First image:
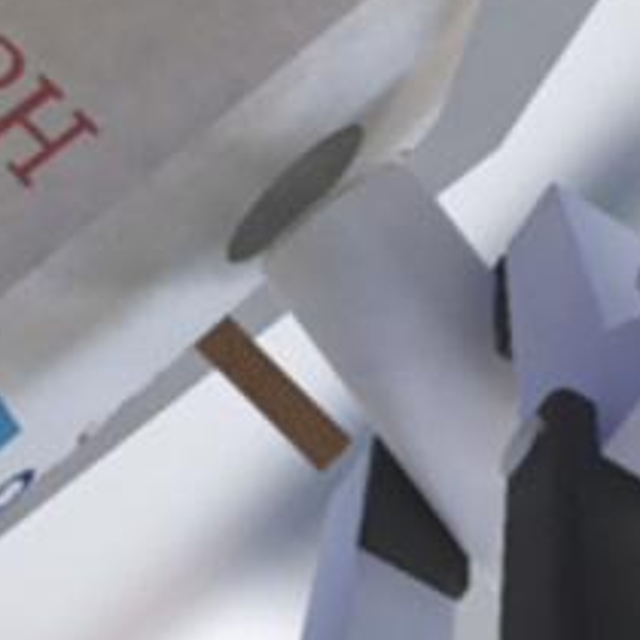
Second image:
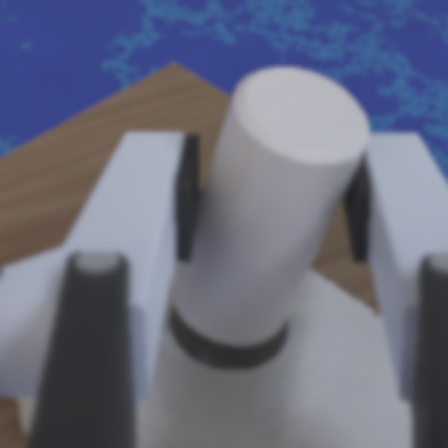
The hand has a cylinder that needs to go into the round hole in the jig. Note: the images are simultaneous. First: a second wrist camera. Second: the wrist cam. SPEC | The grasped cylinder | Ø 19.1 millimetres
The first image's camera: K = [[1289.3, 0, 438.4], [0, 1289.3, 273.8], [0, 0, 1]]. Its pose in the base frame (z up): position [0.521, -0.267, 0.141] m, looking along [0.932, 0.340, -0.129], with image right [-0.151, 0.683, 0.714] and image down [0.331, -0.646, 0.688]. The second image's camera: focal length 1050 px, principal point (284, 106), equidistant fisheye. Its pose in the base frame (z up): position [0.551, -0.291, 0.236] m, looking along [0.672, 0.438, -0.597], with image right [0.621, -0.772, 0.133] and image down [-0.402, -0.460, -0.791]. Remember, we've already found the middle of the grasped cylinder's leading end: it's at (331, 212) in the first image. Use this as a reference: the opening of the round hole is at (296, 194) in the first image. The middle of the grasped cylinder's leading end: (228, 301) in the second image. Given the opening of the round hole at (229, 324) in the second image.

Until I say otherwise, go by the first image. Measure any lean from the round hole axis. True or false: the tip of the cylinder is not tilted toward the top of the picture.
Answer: False
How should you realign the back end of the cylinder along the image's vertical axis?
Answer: Tilt it up
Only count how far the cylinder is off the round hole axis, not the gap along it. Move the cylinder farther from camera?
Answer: No
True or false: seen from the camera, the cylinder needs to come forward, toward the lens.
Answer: True
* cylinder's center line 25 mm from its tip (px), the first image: (477, 407)
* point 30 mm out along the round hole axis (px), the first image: (507, 399)
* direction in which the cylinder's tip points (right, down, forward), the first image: [-0.60, -0.79, 0.11]
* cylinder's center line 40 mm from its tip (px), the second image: (301, 116)
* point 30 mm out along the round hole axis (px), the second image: (249, 186)
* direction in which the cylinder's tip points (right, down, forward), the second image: [-0.28, 0.75, 0.60]
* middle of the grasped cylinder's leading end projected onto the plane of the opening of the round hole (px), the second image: (225, 316)
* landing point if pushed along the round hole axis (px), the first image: (306, 188)
